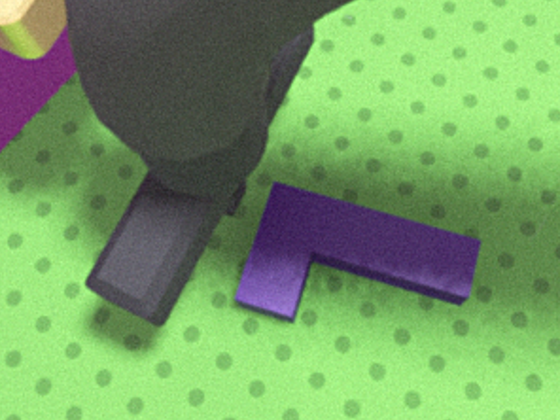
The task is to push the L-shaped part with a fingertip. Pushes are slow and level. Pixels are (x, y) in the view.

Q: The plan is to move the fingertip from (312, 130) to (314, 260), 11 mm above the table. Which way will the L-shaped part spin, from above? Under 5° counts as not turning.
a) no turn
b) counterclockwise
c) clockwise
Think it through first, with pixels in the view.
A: In the view, it goes mostly down.
The center of mass is at (345, 251).
The push's line passes left of the center of mass.
Pushing down, left of the center of mass, turns it counterclockwise.
Answer: b
